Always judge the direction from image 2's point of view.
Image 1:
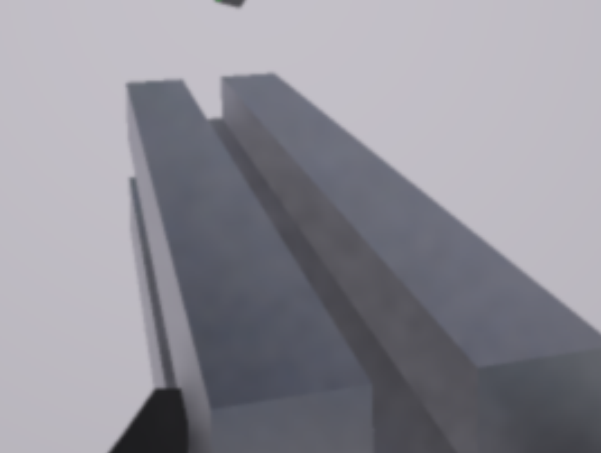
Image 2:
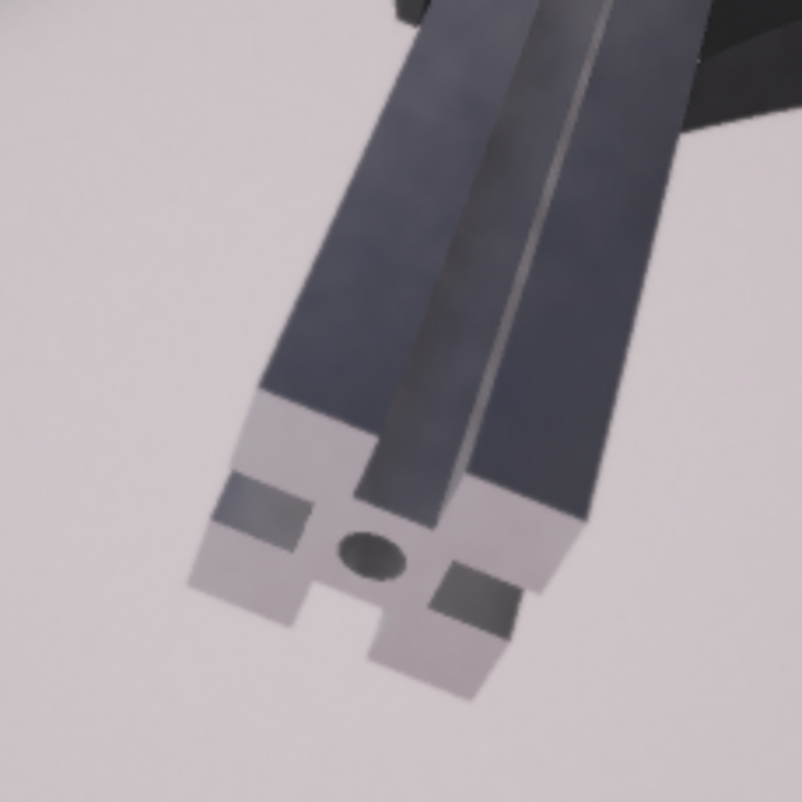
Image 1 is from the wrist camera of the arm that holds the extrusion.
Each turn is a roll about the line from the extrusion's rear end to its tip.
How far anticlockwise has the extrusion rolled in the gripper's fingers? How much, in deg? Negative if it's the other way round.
-4
